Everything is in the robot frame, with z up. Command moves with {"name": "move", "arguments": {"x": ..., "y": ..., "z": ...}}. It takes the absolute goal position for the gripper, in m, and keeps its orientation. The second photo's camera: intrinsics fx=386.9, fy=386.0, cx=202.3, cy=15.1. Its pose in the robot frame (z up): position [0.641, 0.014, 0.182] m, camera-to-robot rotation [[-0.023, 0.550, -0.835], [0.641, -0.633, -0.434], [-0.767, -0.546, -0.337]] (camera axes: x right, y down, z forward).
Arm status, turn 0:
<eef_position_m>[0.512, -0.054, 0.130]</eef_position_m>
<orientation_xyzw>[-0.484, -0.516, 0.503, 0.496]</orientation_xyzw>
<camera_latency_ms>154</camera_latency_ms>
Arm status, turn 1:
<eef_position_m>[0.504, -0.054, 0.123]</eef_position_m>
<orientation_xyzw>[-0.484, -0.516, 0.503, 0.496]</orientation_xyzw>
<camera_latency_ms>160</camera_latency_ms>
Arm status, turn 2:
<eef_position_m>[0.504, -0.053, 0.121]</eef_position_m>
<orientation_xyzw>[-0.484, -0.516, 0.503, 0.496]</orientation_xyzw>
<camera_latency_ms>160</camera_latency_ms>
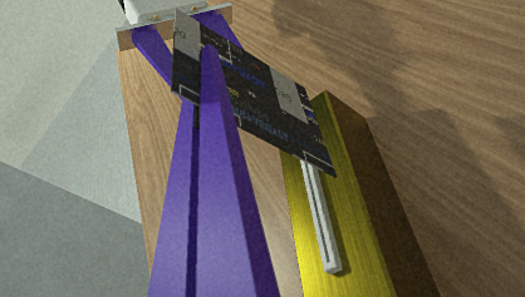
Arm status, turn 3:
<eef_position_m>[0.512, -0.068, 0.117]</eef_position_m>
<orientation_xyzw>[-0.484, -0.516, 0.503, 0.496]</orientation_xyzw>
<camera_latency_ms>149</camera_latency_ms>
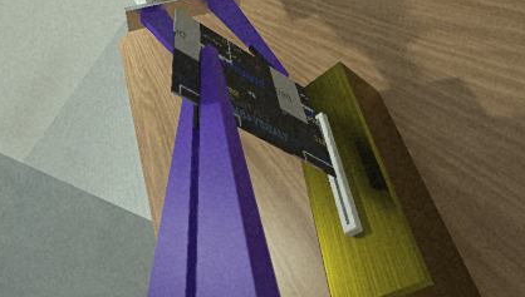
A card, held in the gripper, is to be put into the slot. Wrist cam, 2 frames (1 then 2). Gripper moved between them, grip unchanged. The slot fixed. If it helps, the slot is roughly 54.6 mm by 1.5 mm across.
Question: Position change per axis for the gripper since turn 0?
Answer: [0.000, -0.014, -0.013]
